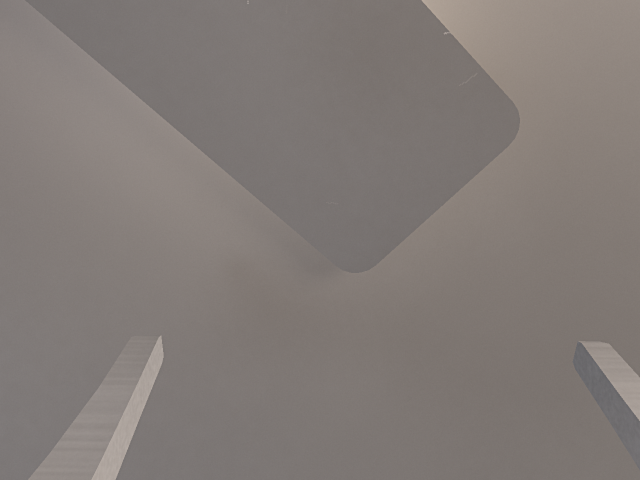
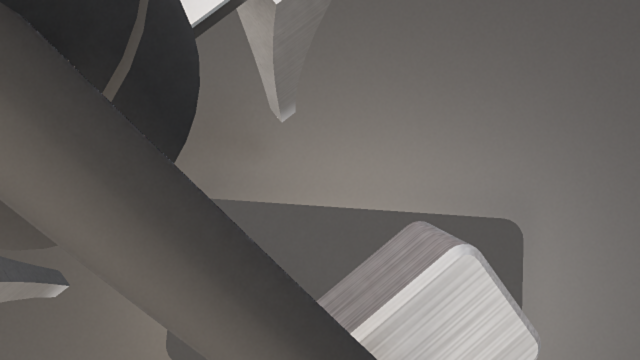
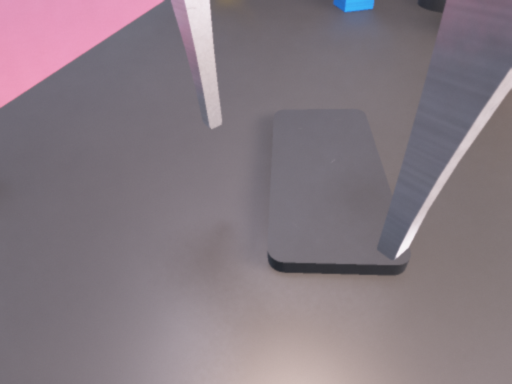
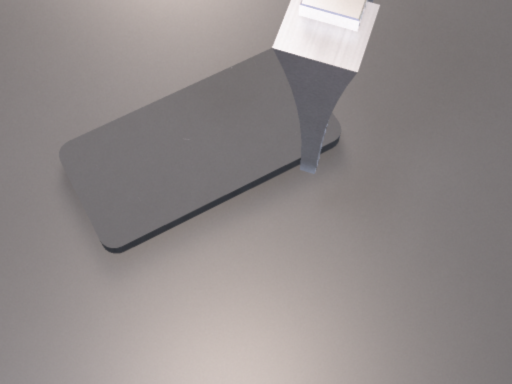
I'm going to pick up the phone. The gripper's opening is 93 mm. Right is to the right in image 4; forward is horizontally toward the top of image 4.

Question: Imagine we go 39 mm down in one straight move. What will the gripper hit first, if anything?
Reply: Nothing
